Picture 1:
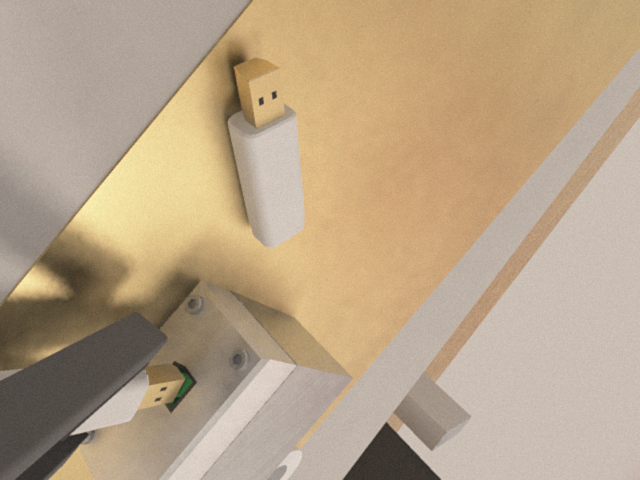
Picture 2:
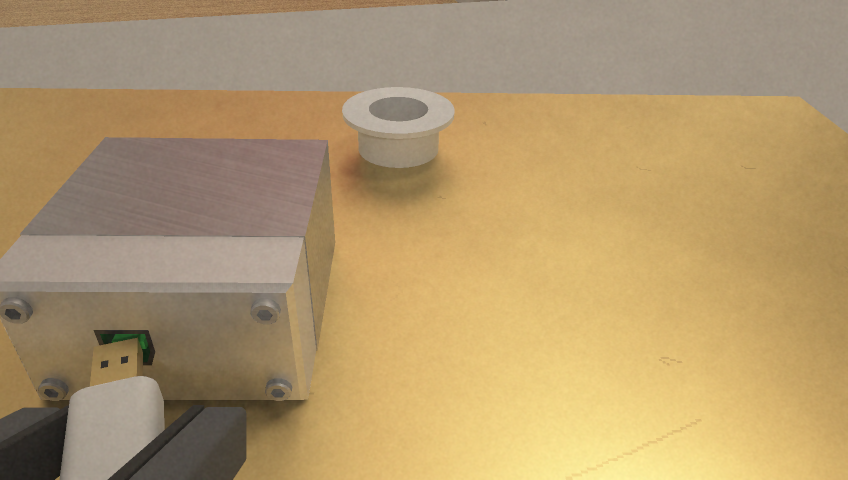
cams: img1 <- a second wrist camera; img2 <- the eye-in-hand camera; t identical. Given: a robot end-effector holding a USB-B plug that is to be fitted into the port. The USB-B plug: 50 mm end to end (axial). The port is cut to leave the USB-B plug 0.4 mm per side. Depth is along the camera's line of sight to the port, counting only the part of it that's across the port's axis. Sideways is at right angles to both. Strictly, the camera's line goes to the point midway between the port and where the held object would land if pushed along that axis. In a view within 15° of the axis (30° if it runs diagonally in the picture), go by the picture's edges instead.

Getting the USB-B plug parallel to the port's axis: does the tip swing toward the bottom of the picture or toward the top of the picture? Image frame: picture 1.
Down
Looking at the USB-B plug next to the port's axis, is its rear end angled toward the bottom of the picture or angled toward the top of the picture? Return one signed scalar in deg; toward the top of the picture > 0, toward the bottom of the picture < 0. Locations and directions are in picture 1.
-13
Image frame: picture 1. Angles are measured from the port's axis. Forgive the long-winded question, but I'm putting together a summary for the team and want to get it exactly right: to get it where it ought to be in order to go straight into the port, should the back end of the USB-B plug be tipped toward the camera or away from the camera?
Toward
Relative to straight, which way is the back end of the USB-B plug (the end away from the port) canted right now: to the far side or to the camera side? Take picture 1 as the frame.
Far side
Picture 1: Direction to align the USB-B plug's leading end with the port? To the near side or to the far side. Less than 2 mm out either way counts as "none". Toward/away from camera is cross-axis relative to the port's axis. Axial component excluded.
none
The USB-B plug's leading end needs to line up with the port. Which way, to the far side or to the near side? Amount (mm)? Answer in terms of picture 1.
Far side, 0.3 mm
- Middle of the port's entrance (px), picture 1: [174, 384]
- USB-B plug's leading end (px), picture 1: [173, 380]
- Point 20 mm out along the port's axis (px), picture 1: [117, 378]
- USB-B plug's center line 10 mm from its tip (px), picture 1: [139, 386]
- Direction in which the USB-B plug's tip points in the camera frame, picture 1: [0.60, 0.08, 0.80]
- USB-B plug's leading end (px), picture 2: [120, 354]
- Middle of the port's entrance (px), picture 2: [127, 348]
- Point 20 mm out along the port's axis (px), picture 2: [85, 430]
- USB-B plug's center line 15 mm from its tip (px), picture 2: [117, 412]
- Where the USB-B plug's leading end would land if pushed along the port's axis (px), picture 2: [123, 349]
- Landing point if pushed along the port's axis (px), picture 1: [176, 380]
